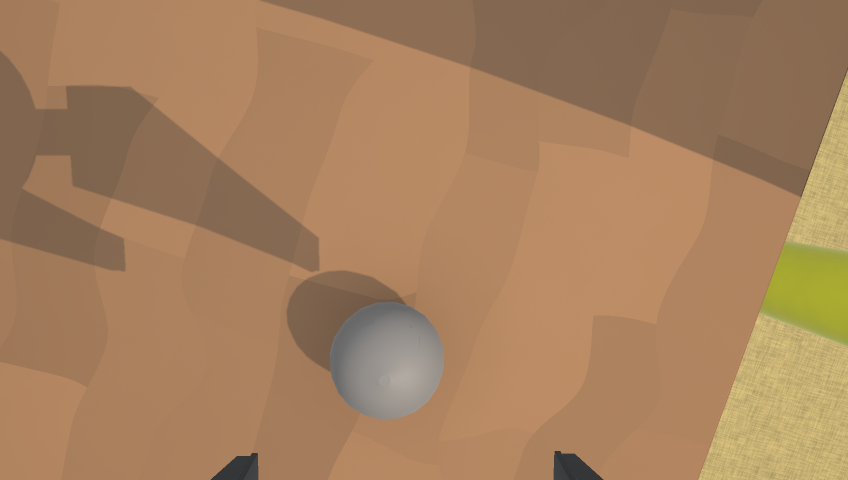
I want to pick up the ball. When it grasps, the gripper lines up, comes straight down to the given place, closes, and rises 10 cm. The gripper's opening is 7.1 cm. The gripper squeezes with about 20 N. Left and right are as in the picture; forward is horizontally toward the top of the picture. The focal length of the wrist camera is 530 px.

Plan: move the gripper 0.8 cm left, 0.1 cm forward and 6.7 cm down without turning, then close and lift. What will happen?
It slips out of the fingers as they lift.

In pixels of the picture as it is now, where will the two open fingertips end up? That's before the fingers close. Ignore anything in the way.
(287, 373) and (481, 373)

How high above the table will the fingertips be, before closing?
4.0 cm

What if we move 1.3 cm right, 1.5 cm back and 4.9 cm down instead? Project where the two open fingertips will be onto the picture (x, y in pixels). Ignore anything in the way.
(340, 436) and (550, 434)

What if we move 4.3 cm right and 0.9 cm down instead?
(437, 456) and (707, 454)

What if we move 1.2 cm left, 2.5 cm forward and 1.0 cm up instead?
(184, 396) and (513, 395)
